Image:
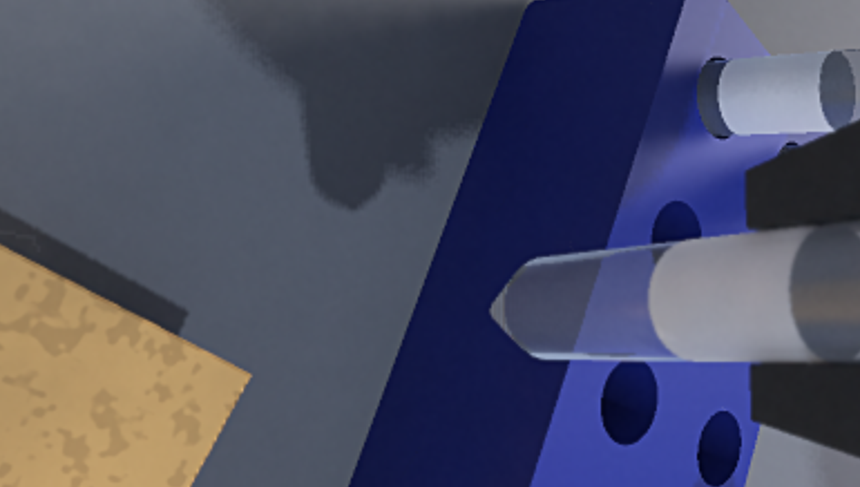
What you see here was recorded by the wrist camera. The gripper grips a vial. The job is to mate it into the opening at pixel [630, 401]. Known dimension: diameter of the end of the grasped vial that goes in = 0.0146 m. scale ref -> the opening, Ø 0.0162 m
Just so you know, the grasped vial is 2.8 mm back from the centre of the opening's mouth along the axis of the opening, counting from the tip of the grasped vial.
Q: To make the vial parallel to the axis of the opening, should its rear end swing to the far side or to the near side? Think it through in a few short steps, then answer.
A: If it were straight, the vial would be seen about 43° from end-on
It's seen about 30° from end-on
Its rear end leans 43 - 30 = 13° to the near side, so its tip points to the far side
Answer: Far side

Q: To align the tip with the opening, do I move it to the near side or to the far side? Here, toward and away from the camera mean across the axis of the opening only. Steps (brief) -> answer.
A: Tip at [501, 310], opening at [630, 401]
Gap along the axis ≈ 2.8 mm
Pushed straight in, it lands at [488, 310]
Its miss has a component of 149.8 px to the near side
Scale that way ≈ 4.17 px/mm
Offset = 149.8 / 4.17 = 35.9 mm
Answer: Far side

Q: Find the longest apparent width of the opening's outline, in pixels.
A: 88 px

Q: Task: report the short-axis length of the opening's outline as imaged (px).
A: 56 px

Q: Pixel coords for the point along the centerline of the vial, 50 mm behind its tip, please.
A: [728, 299]

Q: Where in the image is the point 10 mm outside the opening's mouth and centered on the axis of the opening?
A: [674, 407]

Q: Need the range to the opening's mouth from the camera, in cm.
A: 18.5 cm

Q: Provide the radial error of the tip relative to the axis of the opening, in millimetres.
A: 38.1 mm
